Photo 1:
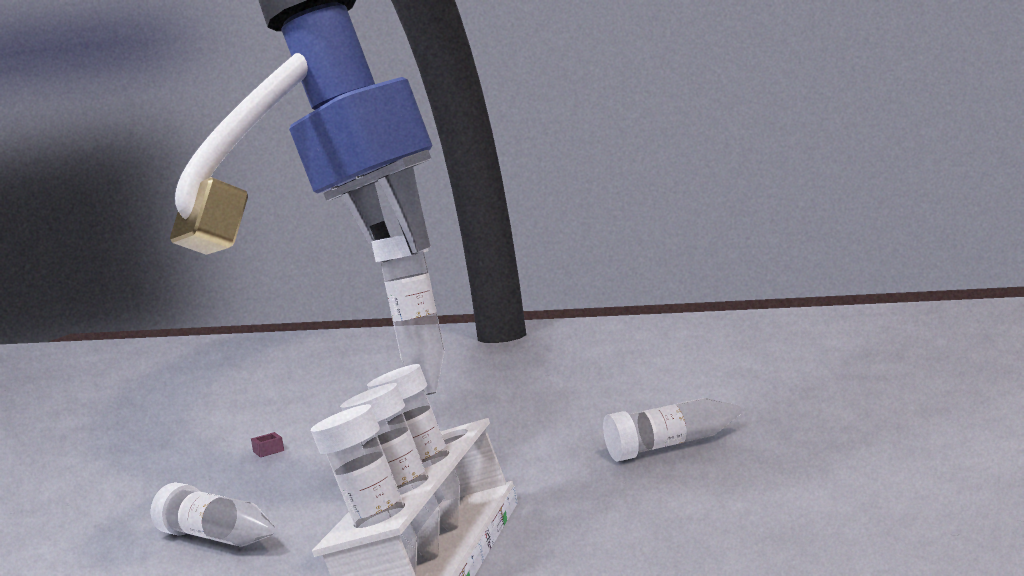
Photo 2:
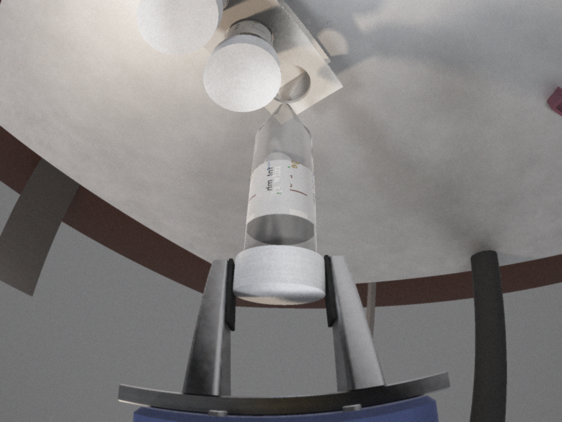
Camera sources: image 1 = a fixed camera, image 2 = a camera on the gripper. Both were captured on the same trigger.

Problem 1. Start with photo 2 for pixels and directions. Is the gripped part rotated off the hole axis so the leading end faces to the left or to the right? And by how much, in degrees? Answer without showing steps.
Right, 4°
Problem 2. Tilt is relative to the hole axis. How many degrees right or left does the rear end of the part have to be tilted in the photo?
4° right.
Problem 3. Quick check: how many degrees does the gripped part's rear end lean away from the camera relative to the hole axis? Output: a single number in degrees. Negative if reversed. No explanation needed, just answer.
8
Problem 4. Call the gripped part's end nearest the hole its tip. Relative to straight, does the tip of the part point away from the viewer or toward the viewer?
toward
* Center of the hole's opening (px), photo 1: (446, 438)
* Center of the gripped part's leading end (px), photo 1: (431, 393)
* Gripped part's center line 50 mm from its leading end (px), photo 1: (414, 315)
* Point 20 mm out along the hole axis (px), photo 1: (435, 409)
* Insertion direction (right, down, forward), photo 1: [0.35, 0.93, 0.11]
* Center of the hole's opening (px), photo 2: (288, 84)
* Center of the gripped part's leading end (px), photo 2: (284, 108)
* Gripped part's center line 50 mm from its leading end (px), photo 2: (282, 180)
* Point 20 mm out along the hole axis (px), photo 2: (290, 99)
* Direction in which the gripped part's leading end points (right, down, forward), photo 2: [0.03, -0.86, 0.51]
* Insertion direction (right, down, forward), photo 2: [-0.04, -0.78, 0.62]
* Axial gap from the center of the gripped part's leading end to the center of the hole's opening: 31.4 mm
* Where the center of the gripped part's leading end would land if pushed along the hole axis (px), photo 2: (282, 83)
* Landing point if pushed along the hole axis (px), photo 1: (448, 439)
